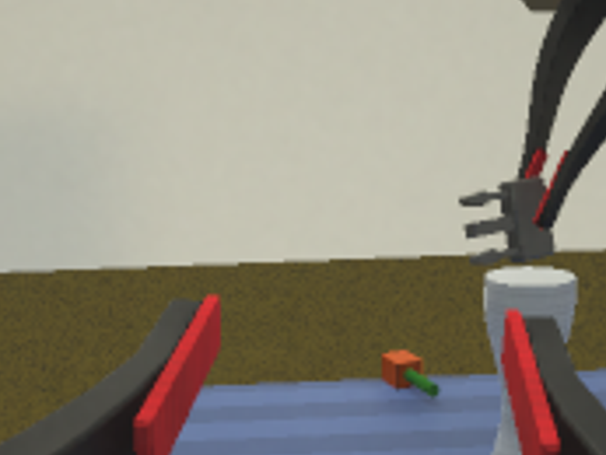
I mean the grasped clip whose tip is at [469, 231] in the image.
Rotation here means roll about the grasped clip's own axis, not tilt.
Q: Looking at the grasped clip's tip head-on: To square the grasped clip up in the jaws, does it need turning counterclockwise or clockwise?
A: clockwise
